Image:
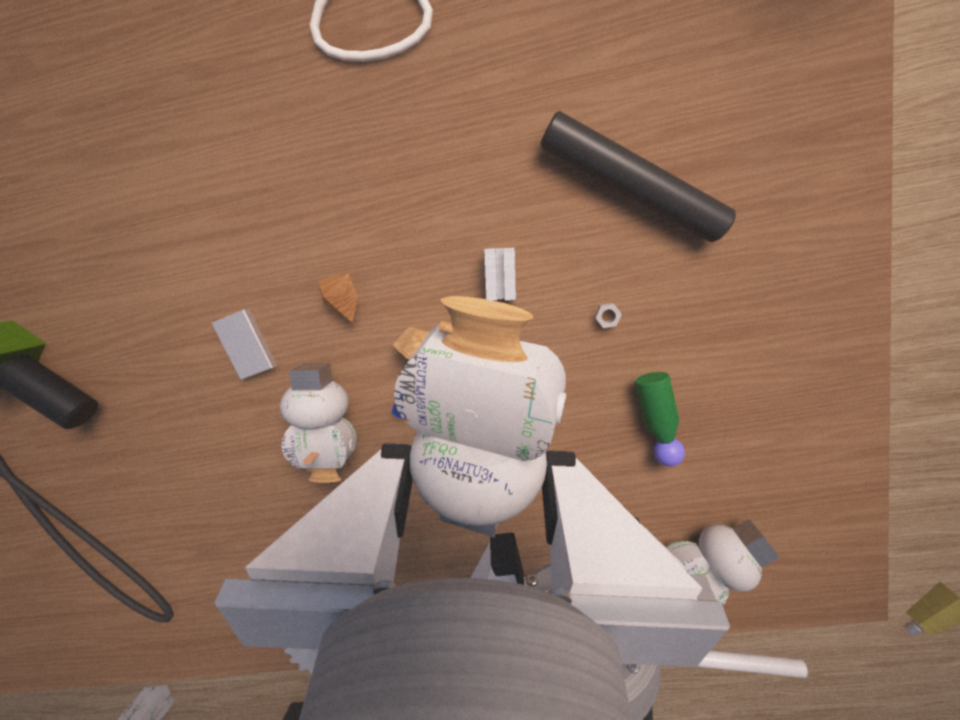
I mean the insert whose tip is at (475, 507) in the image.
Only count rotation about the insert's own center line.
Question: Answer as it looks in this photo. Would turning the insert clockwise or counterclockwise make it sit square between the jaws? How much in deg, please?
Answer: 16 deg counterclockwise
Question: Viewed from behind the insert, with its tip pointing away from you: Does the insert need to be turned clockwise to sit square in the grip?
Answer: No
